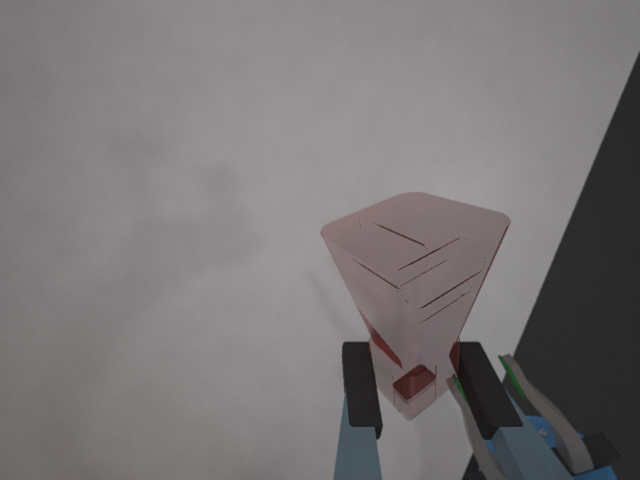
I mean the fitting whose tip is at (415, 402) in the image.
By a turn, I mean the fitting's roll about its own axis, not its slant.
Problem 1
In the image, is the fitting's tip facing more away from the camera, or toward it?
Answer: away
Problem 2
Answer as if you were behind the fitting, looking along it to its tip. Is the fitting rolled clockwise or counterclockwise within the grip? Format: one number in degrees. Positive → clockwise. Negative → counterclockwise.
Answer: -30
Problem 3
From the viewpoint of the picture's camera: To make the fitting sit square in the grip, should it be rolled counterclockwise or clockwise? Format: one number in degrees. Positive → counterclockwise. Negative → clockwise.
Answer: -30
